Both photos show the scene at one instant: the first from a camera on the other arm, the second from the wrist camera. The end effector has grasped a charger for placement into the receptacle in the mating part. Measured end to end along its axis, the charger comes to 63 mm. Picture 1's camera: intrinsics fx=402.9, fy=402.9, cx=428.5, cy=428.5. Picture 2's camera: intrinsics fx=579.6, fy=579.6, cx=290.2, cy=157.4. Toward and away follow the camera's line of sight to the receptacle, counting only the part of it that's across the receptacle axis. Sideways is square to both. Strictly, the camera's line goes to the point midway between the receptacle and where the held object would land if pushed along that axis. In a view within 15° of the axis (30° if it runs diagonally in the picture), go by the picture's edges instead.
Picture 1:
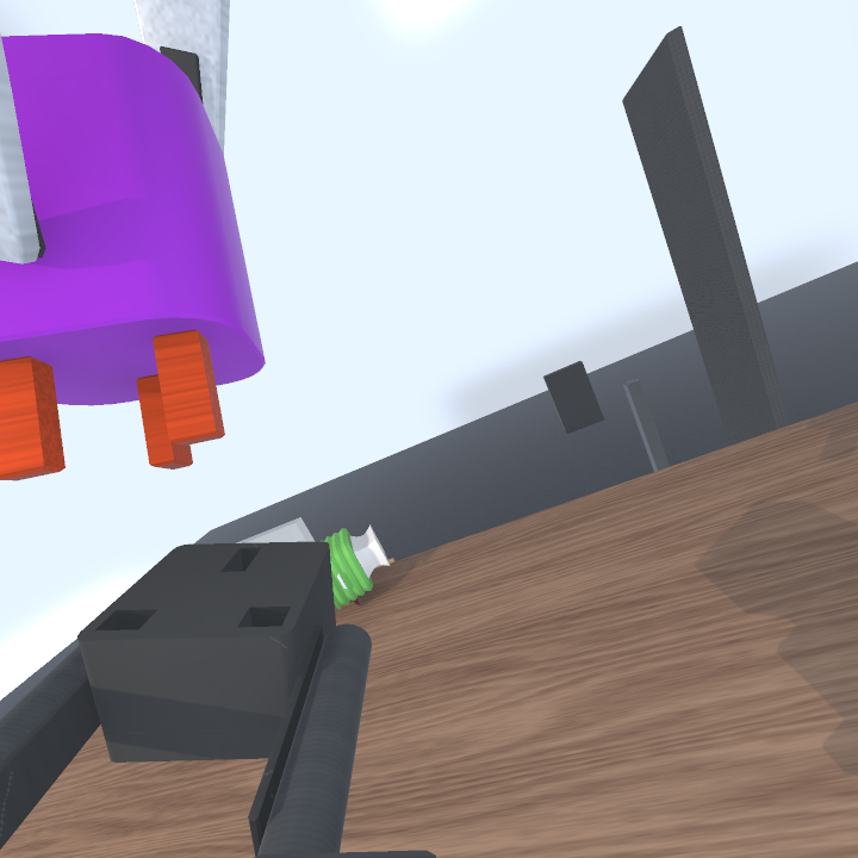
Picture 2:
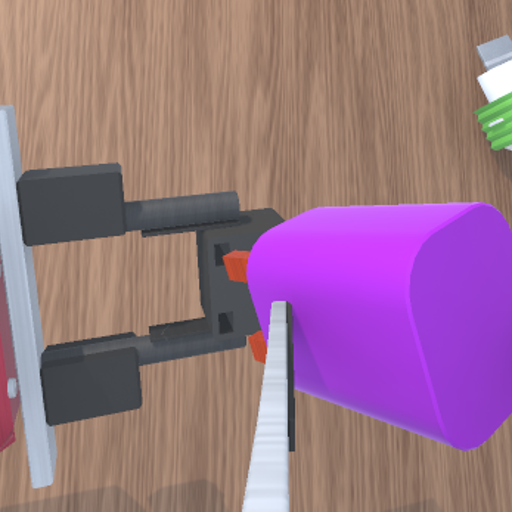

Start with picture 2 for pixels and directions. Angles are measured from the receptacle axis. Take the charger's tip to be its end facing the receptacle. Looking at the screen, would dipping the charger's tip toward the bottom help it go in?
No
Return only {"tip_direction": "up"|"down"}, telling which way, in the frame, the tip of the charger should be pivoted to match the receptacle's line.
{"tip_direction": "up"}
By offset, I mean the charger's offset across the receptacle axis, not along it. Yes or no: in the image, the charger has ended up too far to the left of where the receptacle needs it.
Yes
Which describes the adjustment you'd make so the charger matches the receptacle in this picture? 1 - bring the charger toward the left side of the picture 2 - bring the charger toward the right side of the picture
2
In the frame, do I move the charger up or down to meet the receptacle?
down
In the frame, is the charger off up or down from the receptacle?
up
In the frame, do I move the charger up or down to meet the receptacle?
down
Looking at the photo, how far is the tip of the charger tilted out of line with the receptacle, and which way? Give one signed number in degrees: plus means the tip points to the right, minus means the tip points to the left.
-21°
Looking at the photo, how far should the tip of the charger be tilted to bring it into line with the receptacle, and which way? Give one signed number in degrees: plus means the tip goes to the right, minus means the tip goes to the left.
21°
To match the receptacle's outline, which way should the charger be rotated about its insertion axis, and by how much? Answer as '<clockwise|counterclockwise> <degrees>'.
clockwise 11
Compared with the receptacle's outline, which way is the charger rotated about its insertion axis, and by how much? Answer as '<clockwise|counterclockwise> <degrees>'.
counterclockwise 11
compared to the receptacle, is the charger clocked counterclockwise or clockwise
counterclockwise
